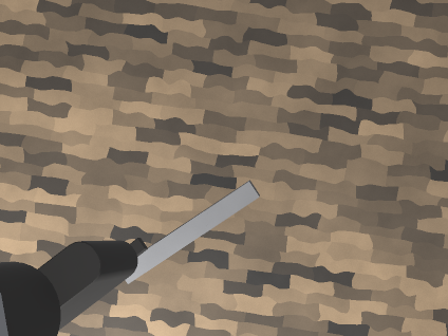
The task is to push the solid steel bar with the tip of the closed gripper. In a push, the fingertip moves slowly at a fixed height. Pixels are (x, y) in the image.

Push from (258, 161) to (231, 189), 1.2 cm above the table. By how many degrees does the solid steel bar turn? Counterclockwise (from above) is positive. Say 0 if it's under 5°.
0
